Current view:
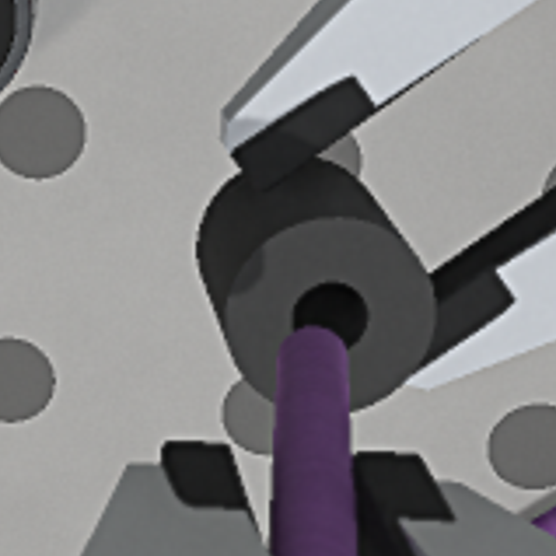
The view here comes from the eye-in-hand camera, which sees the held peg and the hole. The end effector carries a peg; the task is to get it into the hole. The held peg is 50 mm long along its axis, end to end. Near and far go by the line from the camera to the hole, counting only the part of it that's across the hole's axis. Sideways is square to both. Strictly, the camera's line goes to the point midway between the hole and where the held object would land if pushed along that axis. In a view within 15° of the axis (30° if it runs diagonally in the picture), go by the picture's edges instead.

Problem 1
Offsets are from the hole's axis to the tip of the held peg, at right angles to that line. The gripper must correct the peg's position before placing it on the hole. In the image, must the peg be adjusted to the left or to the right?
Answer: To the right

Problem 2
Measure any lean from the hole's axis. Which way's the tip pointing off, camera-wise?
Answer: Away from the camera.

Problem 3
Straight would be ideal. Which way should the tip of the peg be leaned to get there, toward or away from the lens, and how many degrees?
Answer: Toward the lens, 4°

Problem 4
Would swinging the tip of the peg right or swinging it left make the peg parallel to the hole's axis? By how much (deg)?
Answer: Left, 8°

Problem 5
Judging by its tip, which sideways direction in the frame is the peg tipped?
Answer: Right

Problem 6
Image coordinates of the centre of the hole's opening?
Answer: [329, 318]

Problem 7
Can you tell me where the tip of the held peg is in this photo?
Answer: [312, 358]

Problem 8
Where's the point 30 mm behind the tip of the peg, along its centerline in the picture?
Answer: [312, 498]

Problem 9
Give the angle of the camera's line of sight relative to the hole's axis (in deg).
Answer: 20°

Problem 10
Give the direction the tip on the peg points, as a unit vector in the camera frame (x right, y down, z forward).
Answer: [0.21, -0.33, 0.92]

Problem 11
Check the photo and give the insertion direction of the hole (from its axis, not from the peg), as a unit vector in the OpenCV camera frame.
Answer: [0.06, -0.33, 0.94]

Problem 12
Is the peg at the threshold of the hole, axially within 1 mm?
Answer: No

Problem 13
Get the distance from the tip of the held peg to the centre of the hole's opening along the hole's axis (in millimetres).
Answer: 10.6 mm

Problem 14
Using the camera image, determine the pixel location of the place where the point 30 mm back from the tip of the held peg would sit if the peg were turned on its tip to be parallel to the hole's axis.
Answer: [382, 502]

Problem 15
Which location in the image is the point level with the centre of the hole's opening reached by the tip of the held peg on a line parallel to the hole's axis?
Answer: [292, 318]
